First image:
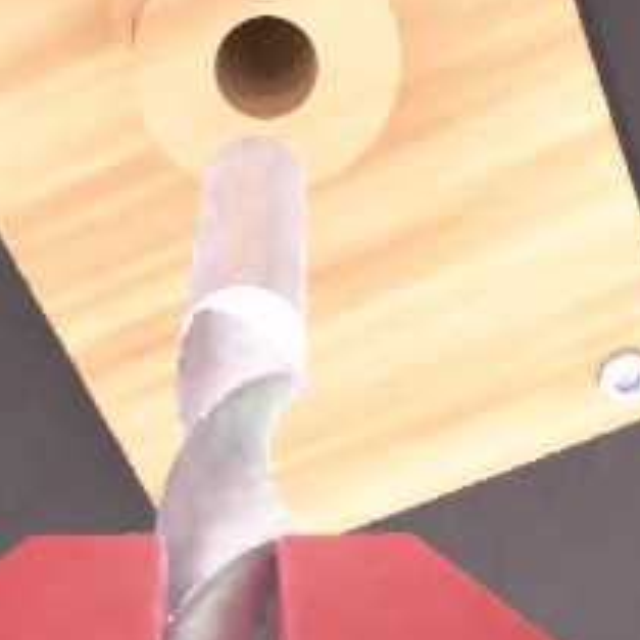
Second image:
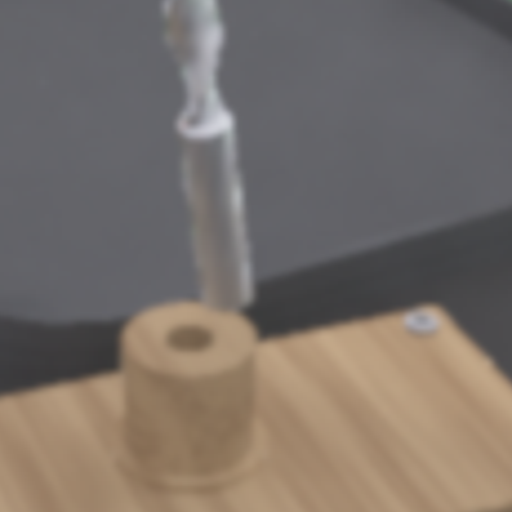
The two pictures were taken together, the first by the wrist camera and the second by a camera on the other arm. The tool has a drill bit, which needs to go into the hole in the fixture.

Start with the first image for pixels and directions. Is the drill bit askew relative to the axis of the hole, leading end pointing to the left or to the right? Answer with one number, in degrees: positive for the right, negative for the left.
3
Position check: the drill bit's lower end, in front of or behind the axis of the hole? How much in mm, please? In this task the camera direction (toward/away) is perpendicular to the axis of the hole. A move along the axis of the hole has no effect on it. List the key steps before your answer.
The first image: leading end at [254, 183], hole at [266, 68]
The second image: leading end at [227, 301], hole at [189, 338]
Let g be the gap along the axis, d the offset away from the first image's camera, and s the offset to the right in the first image
s ≈ -1.7 mm
In the first image it looks 7.1 mm out along the axis: 0.37 g + 0.93 d + 0.02 s = 7.1
In the second image it looks 5.1 mm out along the axis: 0.84 g + 0.04 d + 0.54 s = 5.1
Solving: g = 6.9 mm, d = 4.9 mm
=> 4.9 mm behind
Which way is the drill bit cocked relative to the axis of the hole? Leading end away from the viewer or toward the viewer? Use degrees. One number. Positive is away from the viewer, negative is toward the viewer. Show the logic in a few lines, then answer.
If it were straight, the drill bit would be seen about 25° from end-on
It's seen about 18° from end-on
Its rear end leans 25 - 18 = 7° toward the viewer, so its leading end points away from the viewer
=> 7
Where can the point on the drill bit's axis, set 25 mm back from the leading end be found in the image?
[245, 325]
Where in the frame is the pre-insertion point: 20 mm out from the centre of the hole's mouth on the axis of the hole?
[282, 196]
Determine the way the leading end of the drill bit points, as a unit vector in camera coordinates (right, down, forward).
[0.01, -0.56, 0.83]
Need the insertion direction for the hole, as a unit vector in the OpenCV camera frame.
[-0.05, -0.65, 0.76]
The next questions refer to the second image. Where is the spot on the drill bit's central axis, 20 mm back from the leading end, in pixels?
[211, 176]
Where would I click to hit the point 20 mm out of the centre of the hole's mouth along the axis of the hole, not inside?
[190, 212]
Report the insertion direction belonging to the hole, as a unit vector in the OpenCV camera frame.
[0.02, 0.85, 0.53]
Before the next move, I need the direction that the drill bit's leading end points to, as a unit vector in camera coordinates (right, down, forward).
[0.14, 0.81, 0.57]
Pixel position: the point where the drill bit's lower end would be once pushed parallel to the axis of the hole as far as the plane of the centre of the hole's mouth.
[226, 343]
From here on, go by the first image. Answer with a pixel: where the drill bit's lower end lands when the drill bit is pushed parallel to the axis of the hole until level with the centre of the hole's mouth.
[250, 141]
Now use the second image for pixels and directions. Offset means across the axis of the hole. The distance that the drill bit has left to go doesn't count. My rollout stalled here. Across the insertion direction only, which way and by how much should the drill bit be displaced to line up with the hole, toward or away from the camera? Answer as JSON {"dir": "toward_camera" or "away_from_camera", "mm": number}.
{"dir": "away_from_camera", "mm": 1.2}
